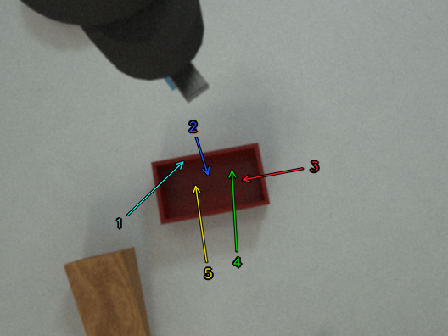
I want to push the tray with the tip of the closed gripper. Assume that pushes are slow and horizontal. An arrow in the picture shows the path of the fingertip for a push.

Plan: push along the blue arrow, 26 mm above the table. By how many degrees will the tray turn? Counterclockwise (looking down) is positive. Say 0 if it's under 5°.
0
